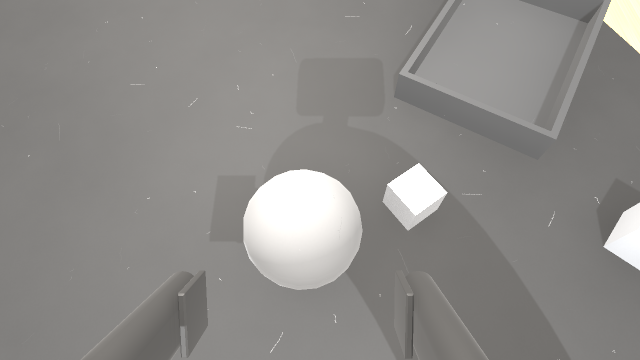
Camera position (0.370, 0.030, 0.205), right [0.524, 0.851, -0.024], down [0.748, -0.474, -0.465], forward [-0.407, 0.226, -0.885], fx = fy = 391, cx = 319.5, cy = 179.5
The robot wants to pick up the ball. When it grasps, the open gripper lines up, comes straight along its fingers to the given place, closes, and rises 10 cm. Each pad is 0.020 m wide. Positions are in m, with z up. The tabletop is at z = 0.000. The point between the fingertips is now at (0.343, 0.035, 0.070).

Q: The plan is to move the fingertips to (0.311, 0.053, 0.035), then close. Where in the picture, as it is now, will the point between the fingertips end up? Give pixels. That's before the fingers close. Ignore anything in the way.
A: (304, 233)

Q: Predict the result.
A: It's held firmly, and lifts cleanly.
